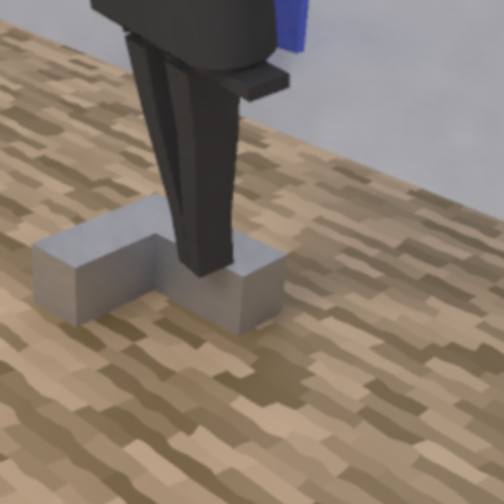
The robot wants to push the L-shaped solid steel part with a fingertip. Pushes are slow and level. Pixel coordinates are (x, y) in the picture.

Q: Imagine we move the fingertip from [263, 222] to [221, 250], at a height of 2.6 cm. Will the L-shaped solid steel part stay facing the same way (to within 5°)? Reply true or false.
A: false

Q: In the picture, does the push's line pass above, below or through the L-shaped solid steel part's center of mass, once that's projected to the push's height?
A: Below it

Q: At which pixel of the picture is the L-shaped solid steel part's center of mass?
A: [158, 263]

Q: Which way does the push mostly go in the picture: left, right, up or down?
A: left
